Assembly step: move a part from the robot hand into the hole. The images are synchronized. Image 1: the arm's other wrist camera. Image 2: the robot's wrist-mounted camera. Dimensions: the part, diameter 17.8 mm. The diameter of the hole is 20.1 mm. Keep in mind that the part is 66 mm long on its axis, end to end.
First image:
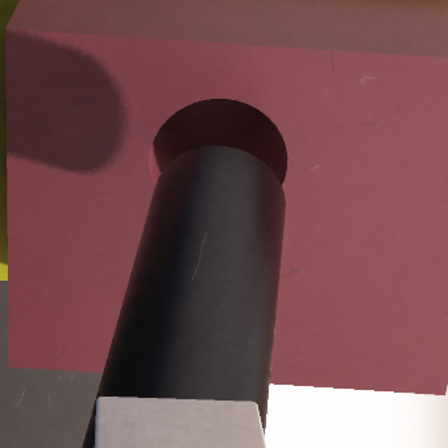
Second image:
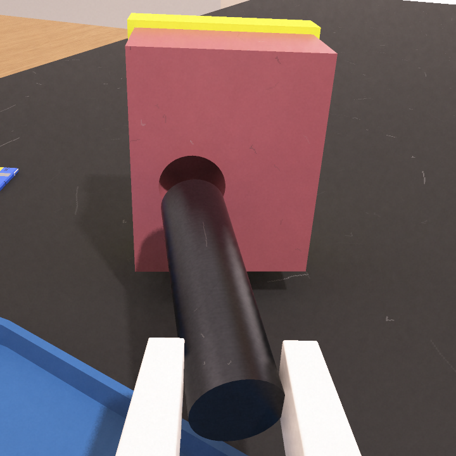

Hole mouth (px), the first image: [218, 163]
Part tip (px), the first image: [219, 203]
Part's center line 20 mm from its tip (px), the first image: [202, 293]
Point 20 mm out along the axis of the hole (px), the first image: [221, 228]
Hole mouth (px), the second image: [192, 186]
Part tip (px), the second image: [192, 206]
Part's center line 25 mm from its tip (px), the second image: [205, 264]
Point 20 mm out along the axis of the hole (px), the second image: [193, 218]
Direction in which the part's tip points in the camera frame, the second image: [-0.17, -0.58, 0.80]
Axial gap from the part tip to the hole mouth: 12.9 mm
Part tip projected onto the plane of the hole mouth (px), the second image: [192, 187]
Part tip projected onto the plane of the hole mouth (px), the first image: [217, 163]

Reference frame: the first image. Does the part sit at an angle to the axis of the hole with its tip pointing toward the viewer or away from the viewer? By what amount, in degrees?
5° toward

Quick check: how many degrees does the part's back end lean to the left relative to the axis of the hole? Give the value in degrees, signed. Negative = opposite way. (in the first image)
7
